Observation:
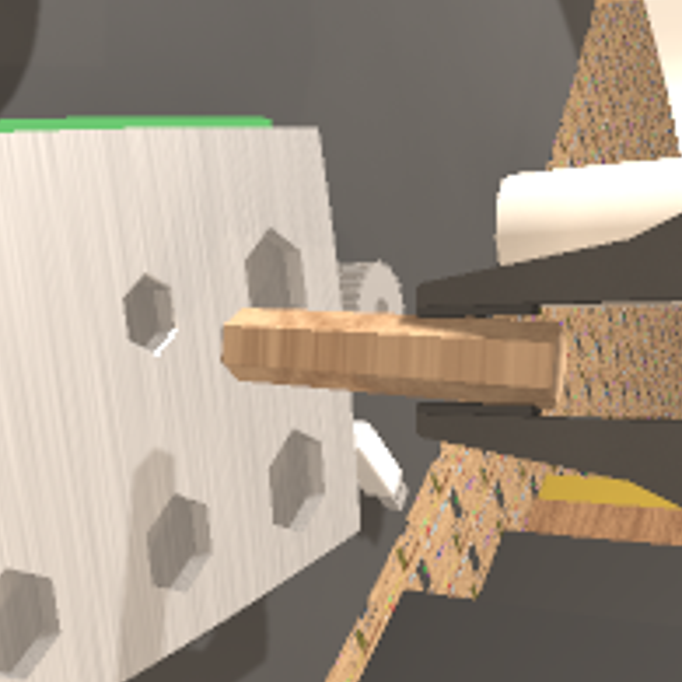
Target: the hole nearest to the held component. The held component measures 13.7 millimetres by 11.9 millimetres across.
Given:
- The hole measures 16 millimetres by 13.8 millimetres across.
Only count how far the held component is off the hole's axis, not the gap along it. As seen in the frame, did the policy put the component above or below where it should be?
Below

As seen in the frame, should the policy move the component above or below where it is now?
Above

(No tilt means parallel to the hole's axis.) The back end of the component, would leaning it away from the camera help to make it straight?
No

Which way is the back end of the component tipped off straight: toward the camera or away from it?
The back end is tipped away from the camera.

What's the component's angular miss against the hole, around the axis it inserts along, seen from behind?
11 degrees clockwise

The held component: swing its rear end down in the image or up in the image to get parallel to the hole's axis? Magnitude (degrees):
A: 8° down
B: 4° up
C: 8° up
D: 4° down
B

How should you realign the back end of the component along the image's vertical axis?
Tilt it up

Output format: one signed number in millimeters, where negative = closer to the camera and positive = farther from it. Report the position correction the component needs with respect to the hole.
-5

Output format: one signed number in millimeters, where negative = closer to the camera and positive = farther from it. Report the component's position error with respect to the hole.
5

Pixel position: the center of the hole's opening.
(151, 314)

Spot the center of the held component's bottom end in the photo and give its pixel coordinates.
(237, 344)

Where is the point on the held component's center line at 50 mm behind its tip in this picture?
(492, 361)

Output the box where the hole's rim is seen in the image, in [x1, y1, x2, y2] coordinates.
[125, 276, 175, 352]

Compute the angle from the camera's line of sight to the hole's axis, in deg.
47°

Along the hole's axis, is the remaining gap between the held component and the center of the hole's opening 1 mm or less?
No

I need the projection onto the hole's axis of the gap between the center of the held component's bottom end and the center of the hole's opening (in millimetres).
17 mm

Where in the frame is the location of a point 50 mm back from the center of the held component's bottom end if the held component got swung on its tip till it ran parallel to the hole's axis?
(484, 340)

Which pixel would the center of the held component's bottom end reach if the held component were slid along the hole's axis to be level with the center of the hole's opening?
(169, 345)

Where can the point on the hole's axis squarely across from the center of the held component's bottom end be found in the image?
(218, 311)
